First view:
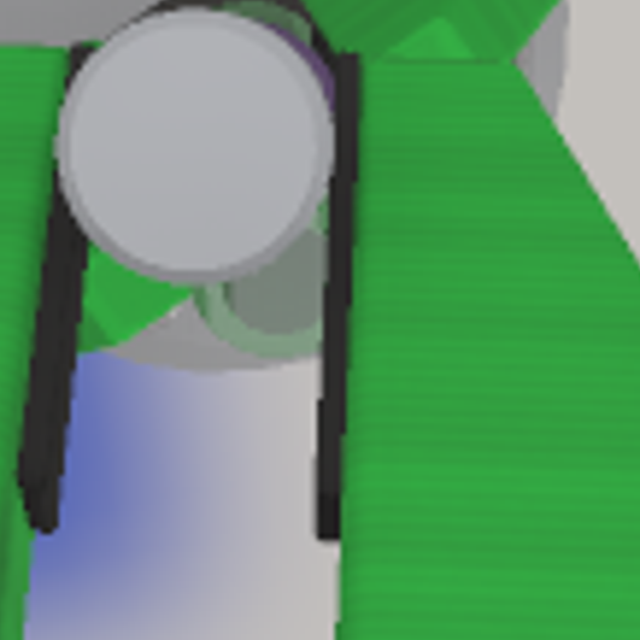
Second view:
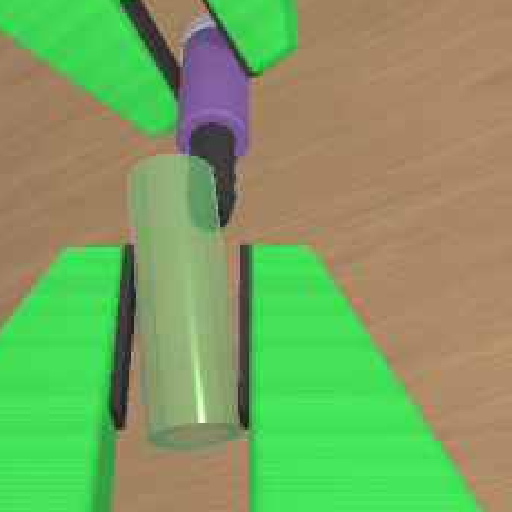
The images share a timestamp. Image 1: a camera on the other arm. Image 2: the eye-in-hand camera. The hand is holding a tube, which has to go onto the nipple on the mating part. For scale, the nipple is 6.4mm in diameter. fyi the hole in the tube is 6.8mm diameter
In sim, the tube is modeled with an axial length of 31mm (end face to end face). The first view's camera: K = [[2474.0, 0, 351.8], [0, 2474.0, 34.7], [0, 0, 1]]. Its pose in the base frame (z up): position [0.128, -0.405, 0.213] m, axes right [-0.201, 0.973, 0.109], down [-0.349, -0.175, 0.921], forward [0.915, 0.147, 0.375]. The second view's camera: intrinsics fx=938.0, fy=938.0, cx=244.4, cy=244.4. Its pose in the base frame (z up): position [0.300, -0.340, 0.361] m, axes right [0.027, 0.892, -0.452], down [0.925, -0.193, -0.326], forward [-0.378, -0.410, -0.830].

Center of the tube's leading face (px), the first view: (282, 280)
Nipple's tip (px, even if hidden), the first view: (257, 113)
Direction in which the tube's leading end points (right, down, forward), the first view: [0.10, 0.36, -0.93]
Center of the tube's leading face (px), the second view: (170, 174)
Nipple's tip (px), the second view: (210, 216)
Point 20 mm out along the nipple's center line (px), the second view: (206, 338)
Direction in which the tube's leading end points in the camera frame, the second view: [-0.12, -0.90, 0.42]
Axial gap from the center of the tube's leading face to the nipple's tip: 1.9 mm
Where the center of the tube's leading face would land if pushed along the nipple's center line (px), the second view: (171, 164)
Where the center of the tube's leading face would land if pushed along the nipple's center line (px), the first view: (280, 283)

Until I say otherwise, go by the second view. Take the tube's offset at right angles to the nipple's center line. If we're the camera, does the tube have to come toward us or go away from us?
away from us

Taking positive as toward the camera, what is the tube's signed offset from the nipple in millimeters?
+8.0 mm

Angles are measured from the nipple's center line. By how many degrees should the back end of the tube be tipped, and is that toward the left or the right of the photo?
8°, toward the left.

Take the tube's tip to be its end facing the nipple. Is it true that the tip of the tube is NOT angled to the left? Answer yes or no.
no

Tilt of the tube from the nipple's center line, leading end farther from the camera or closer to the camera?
Closer

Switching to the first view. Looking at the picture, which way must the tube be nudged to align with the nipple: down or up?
Up
